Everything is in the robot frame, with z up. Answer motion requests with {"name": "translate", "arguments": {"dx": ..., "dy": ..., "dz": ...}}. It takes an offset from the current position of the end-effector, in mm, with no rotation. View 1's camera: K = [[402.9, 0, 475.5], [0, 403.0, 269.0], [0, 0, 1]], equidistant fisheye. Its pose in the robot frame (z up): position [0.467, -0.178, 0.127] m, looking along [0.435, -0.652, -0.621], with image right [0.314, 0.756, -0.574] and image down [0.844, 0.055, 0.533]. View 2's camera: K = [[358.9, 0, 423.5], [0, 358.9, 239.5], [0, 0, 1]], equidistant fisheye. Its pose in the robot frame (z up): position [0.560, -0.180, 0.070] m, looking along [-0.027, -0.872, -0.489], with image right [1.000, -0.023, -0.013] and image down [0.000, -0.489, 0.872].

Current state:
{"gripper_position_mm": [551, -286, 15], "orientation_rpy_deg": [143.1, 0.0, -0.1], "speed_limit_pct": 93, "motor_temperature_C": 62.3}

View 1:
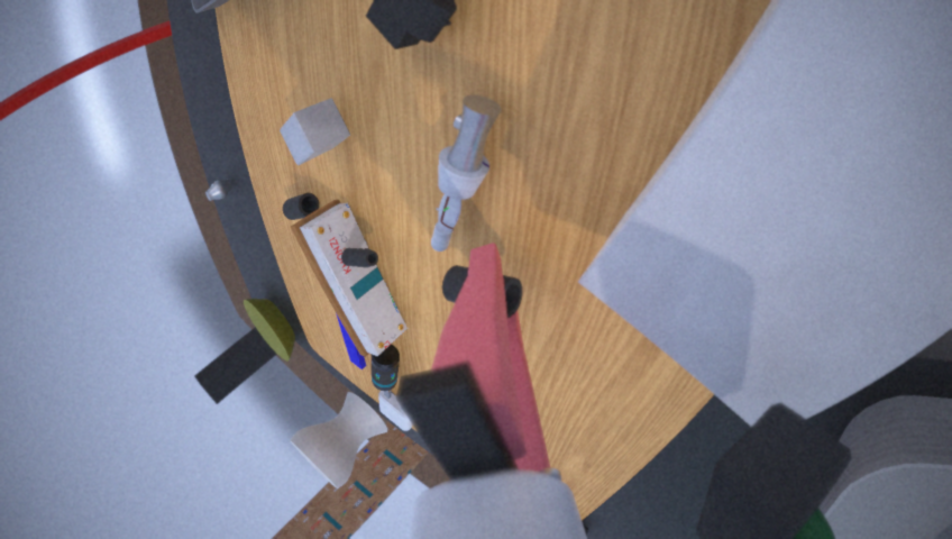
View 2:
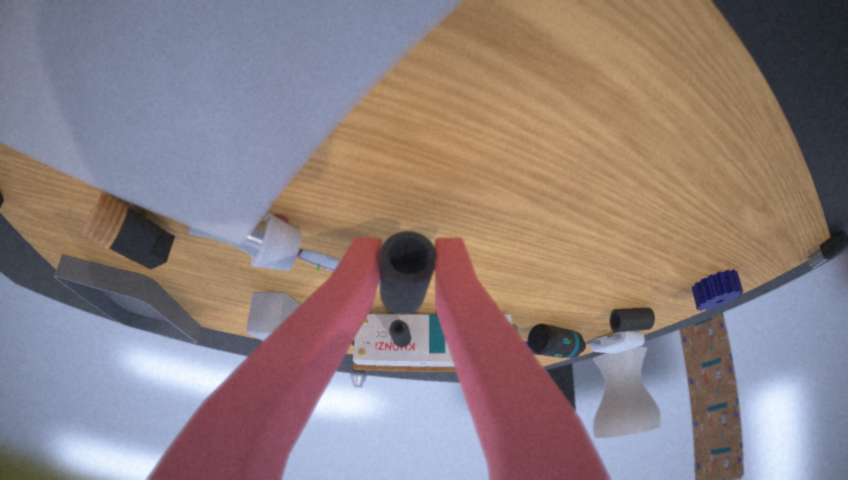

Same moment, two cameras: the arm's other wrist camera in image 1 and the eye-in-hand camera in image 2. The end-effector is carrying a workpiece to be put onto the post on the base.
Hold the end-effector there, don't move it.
{"name": "translate", "arguments": {"dx": 0, "dy": 0, "dz": 0}}
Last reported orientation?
[143.1, 0.0, -0.1]
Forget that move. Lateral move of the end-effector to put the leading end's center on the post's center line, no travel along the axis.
{"name": "translate", "arguments": {"dx": -8, "dy": 0, "dz": -5}}
